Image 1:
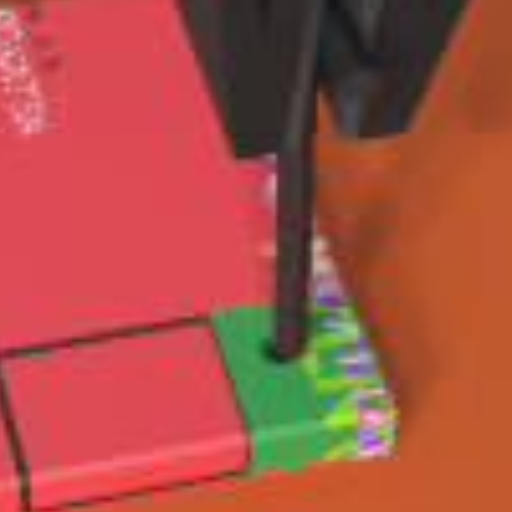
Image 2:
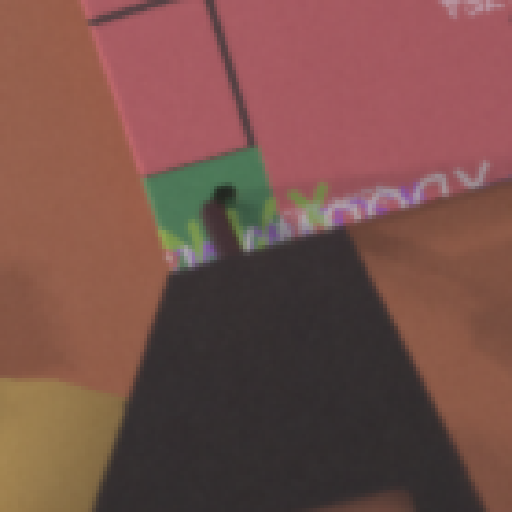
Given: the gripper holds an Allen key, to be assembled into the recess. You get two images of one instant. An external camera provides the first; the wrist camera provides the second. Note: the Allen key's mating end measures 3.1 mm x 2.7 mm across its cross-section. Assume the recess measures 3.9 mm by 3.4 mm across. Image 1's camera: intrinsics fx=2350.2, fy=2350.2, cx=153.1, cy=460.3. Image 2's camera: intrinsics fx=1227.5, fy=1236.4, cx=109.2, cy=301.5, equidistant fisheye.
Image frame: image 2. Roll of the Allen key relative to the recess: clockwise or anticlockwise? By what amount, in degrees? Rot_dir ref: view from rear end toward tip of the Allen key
Can't tell exactly from this view: somewhere between 21° clockwise and 13° anticlockwise. I'd look again from closer, or from another side.

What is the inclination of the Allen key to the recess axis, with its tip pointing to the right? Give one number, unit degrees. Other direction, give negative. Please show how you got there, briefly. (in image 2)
Tip at (211, 210)
10 mm back along its center line: (225, 242)
If it were straight, that would be at (216, 247)
The difference has a component of 9.3 px to the right
At about 9.09 px/mm, that's 9.3 / 9.09 = 1.0 mm
Its rear end leans asin(1.0 / 10) = 6° that way, so its tip points to the left
Final answer: -6

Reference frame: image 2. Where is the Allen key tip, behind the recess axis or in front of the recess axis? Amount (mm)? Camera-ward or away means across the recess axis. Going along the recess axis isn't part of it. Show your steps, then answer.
Image 2: tip at (211, 210), recess at (225, 197)
Image 1: tip at (290, 349), recess at (280, 348)
Let g be the gap along the axis, d the offset away from image 2's camera, and s the offset to the right in image 2
s ≈ -1.9 mm
In image 2 it looks 1.3 mm out along the axis: 0.4 g + 0.92 d + 0.01 s = 1.3
In image 1 it looks 0.0 mm out along the axis: 0.63 g + 0.19 d + 0.75 s = 0.0
Solving: g = 2.1 mm, d = 0.5 mm
Final answer: Behind, 0.5 mm
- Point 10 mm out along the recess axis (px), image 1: (289, 273)
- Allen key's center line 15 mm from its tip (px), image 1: (294, 221)
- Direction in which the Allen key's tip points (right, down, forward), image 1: [0.02, 0.67, 0.75]
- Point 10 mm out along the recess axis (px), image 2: (231, 232)
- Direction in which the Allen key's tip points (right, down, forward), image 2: [-0.07, -0.41, 0.91]
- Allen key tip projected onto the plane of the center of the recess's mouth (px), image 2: (210, 203)
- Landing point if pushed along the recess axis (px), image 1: (288, 364)
